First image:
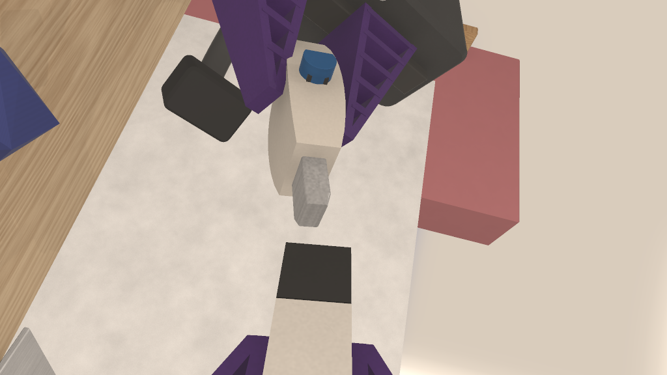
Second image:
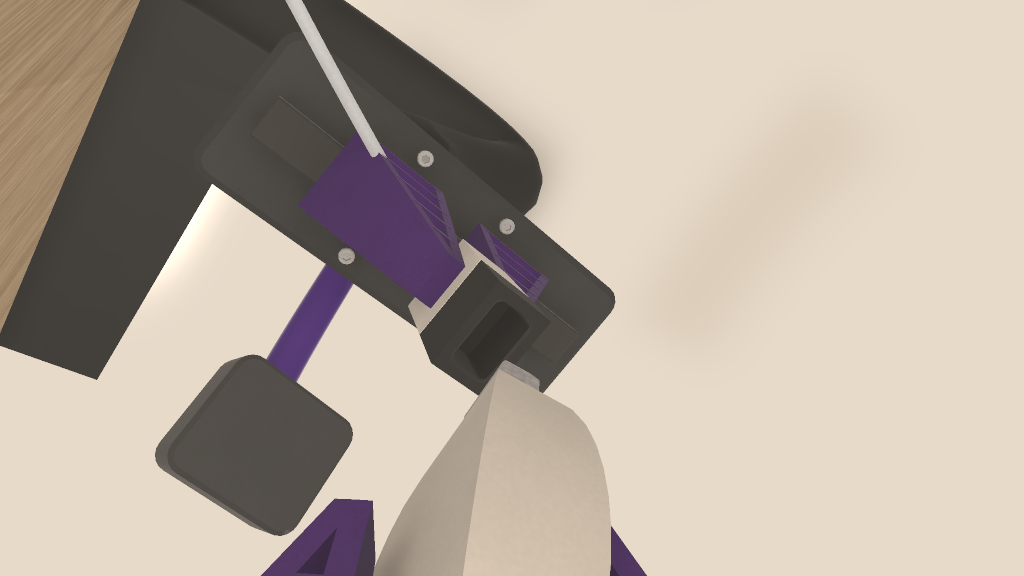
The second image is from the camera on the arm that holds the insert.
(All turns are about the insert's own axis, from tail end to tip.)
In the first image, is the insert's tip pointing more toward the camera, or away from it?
toward
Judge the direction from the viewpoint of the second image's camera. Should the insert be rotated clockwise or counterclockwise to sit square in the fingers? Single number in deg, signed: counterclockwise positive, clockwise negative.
26
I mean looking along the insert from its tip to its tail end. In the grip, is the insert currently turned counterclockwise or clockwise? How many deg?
counterclockwise, 26°
